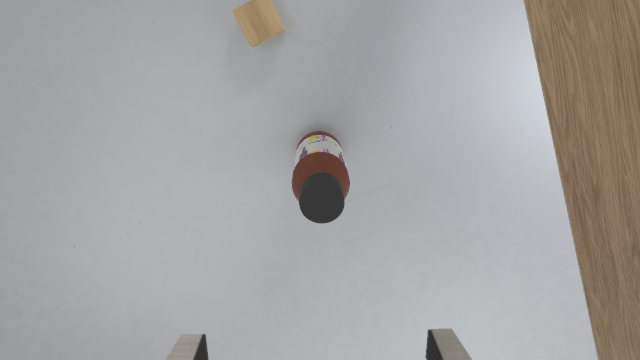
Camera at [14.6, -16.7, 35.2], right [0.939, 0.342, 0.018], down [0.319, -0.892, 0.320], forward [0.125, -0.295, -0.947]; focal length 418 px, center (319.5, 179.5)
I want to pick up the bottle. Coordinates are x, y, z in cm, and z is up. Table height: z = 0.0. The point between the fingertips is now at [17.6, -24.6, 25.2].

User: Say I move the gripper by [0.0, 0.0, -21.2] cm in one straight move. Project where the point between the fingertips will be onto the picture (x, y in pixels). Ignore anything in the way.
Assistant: [314, 154]

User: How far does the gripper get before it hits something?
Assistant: About 19.1 cm
